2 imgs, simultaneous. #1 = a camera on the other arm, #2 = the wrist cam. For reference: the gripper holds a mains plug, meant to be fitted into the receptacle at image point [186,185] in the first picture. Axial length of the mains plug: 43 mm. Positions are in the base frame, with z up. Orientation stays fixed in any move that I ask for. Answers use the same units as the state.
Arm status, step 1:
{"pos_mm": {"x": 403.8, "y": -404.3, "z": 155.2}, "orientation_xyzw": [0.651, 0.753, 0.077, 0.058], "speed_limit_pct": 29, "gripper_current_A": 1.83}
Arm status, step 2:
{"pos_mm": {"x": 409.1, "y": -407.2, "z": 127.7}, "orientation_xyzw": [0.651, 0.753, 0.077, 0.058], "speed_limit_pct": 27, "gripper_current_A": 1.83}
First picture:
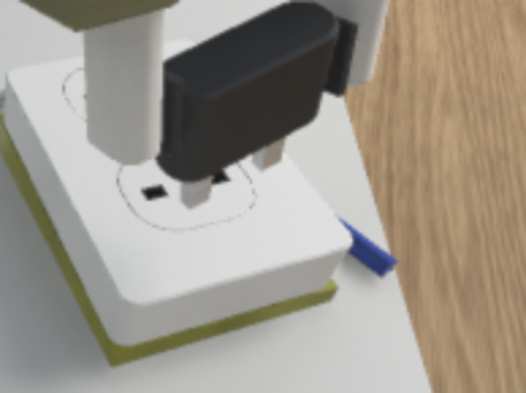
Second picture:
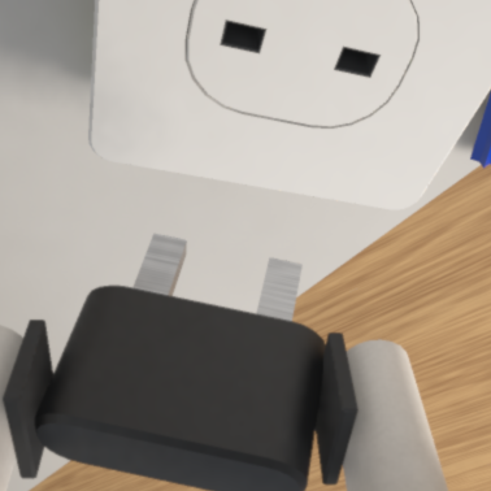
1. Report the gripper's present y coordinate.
-407.2 mm
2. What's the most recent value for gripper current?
1.83 A
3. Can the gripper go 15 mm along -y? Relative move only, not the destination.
{"x": 0.0, "y": -15.0, "z": 0.0}
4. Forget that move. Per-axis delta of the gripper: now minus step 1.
{"x": 5.3, "y": -2.9, "z": -27.5}
